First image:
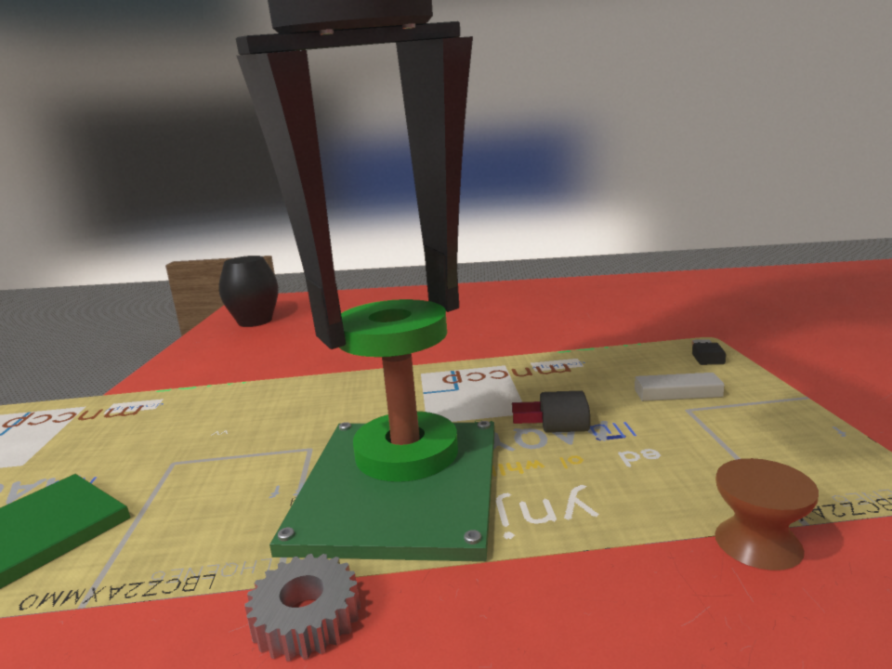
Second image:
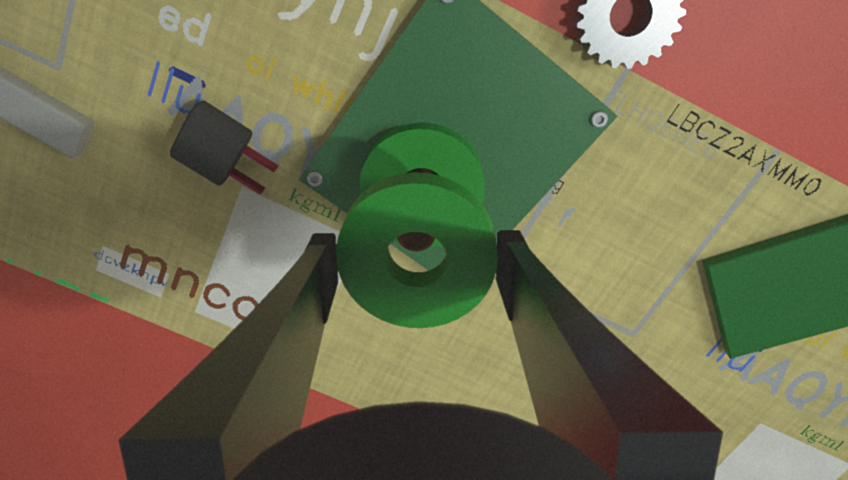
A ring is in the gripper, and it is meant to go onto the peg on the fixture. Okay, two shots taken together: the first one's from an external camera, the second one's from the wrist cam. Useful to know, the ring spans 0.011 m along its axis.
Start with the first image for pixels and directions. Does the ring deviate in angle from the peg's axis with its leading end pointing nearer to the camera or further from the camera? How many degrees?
0.0°

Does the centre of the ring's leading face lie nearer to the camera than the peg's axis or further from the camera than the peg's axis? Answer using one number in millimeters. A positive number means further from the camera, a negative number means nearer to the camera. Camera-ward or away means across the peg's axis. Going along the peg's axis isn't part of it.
-0.6

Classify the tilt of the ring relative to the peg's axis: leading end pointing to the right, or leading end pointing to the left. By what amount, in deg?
Right, 0.1°

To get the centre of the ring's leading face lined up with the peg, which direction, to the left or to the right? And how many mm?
Right, 1.2 mm

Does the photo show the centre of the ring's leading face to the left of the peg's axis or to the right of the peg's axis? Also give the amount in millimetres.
Left, 1.2 mm
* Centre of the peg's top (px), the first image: [396, 352]
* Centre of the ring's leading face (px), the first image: [392, 336]
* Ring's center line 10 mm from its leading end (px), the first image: [390, 316]
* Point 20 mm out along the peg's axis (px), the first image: [392, 313]
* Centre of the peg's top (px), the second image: [415, 235]
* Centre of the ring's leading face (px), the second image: [417, 245]
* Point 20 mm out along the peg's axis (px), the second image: [412, 261]
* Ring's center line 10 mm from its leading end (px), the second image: [416, 259]
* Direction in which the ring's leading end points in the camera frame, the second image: [0.06, -0.43, 0.90]
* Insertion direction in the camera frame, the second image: [0.06, -0.43, 0.90]
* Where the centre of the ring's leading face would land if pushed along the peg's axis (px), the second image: [419, 235]
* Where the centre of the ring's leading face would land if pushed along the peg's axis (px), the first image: [394, 352]
